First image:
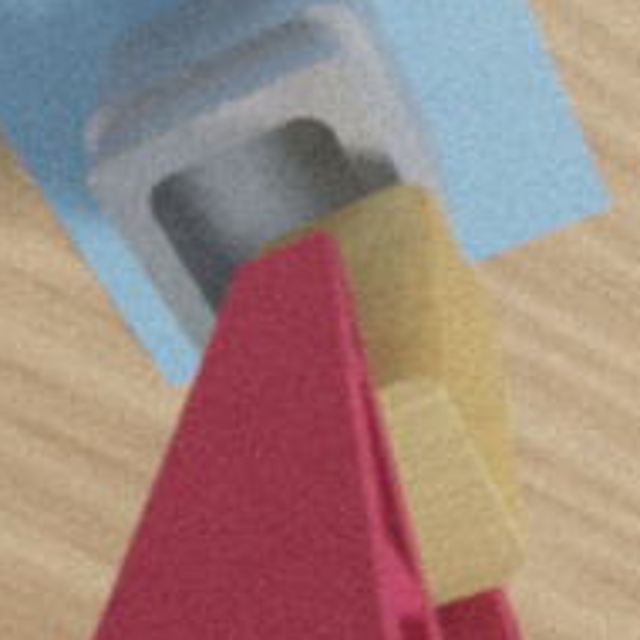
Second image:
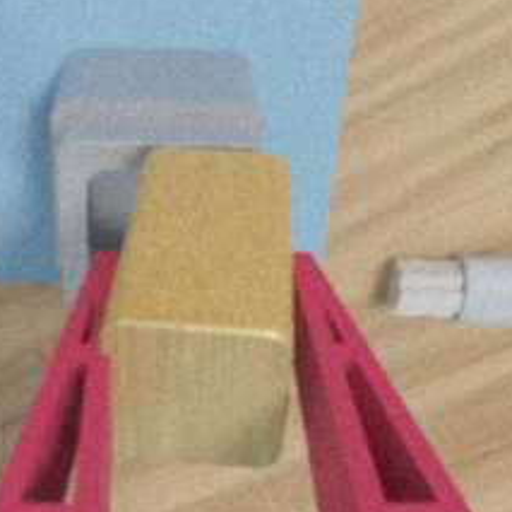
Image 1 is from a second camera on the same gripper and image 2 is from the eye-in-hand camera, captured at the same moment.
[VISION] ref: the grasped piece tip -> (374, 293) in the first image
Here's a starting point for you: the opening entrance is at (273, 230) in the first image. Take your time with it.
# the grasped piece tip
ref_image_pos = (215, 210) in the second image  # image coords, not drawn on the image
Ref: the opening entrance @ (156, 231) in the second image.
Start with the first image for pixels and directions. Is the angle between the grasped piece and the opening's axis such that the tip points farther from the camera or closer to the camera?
Farther
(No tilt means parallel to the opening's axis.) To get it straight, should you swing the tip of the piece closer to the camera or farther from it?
closer
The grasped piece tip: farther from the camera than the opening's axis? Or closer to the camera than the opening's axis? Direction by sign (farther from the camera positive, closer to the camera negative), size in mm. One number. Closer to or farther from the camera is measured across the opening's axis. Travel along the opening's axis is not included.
5.4
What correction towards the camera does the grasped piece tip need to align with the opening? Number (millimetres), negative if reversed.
5.4
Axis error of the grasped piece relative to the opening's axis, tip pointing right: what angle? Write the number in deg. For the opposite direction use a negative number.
5
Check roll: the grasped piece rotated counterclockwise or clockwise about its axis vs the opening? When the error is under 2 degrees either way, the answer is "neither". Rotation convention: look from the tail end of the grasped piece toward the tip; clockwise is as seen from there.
neither
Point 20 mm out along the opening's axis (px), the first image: (273, 319)
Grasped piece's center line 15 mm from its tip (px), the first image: (372, 355)
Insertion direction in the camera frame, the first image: [0.00, -0.50, 0.87]
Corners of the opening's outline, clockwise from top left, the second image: (85, 168), (230, 171), (222, 289), (87, 287)
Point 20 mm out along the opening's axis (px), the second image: (157, 298)
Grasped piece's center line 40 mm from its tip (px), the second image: (196, 376)
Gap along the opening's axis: 7.4 mm
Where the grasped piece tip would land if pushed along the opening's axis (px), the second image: (212, 188)
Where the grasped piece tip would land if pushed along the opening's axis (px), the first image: (371, 262)
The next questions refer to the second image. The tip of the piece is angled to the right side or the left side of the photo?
It is angled to the right side.
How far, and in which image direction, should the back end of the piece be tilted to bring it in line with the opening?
7° to the right
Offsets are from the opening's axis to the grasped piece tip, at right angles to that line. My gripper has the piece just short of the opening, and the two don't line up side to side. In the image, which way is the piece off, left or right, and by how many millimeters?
Right, 10.4 mm
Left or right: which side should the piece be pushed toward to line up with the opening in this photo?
left
